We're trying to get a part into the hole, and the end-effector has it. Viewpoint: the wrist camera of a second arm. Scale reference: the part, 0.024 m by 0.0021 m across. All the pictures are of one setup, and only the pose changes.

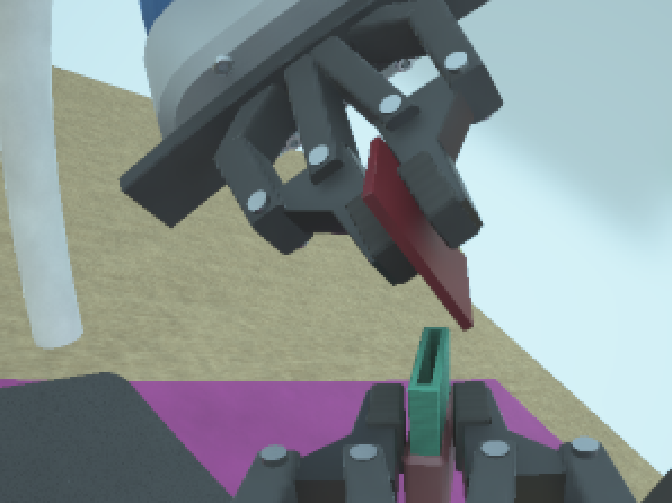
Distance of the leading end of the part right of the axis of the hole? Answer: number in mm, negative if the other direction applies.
+6.9

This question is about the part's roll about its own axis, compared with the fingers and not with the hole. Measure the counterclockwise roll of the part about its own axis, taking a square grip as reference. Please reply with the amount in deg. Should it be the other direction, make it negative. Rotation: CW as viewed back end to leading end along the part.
-12

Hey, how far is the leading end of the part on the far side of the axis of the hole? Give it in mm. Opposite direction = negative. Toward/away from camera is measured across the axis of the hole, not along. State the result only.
+5.8

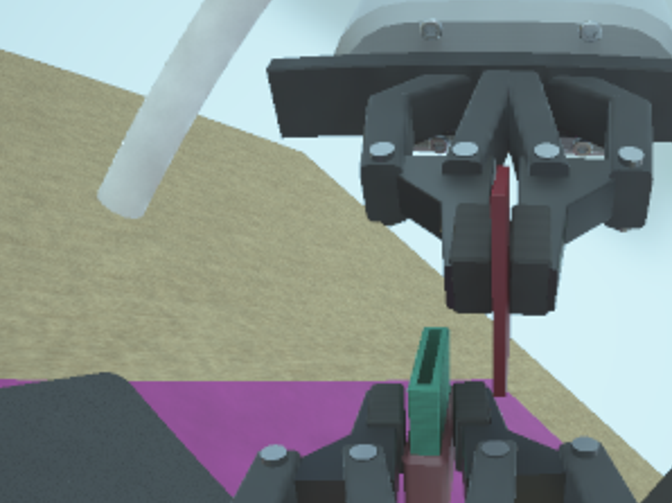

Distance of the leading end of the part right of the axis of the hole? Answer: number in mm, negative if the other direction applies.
+13.1

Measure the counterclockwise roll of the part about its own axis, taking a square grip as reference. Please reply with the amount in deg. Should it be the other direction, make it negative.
0

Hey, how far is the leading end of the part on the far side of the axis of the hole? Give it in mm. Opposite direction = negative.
-12.8

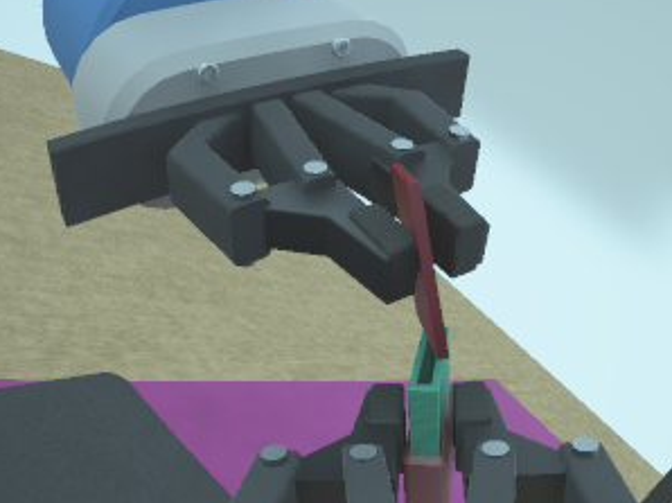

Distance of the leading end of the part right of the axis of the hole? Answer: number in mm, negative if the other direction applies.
+0.4

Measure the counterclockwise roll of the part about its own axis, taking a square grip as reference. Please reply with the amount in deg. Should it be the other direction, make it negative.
-26

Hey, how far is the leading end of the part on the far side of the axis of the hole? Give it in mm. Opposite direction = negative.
+2.4

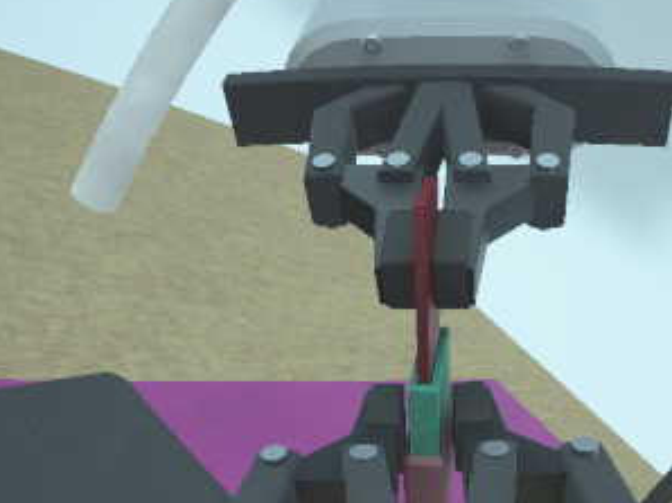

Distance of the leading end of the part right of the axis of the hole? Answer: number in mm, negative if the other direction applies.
0.0

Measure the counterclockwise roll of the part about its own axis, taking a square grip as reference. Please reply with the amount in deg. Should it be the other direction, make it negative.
0

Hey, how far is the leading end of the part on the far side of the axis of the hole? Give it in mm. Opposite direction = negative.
0.0

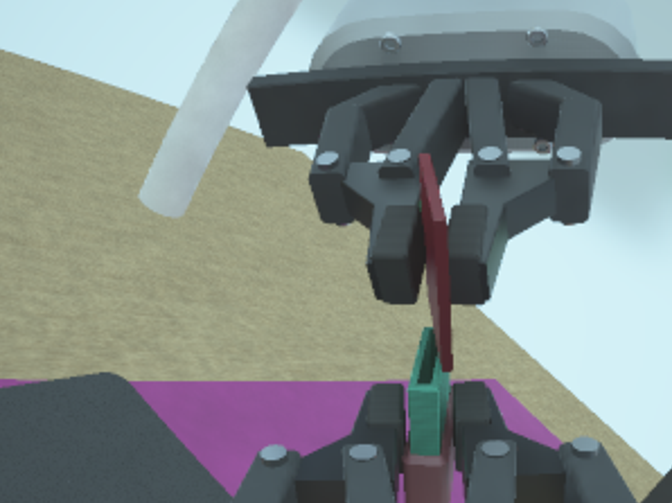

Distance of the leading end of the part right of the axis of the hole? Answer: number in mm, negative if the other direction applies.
+1.9

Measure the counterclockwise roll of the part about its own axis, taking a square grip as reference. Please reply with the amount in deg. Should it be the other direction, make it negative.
+16

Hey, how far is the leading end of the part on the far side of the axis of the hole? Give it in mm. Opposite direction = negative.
+3.5

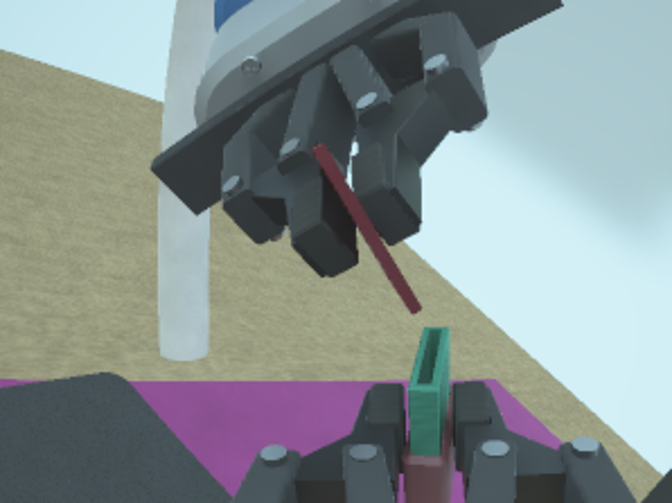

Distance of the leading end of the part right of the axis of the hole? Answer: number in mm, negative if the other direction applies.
-4.0

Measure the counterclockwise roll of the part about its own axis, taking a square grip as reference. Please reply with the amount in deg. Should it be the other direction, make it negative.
+18

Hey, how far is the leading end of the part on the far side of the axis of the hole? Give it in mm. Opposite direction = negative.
-0.7

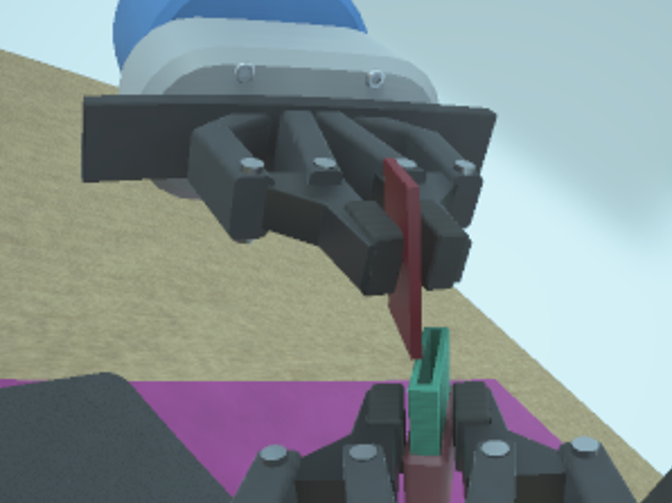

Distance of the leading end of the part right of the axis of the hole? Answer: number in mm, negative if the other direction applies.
-4.9

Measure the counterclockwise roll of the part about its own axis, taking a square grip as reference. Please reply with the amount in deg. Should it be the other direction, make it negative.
-18

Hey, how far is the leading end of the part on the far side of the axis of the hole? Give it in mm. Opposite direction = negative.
+4.8

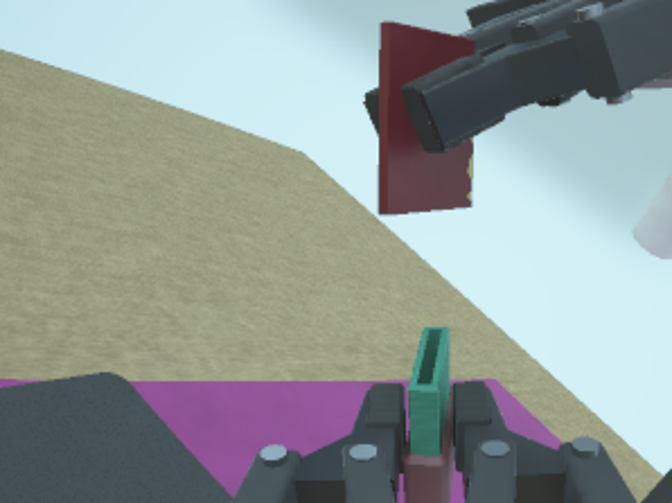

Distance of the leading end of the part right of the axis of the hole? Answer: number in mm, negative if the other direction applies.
+0.2

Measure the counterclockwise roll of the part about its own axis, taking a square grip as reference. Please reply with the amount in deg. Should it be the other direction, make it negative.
+21

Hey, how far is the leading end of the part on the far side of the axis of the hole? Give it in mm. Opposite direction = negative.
-0.1
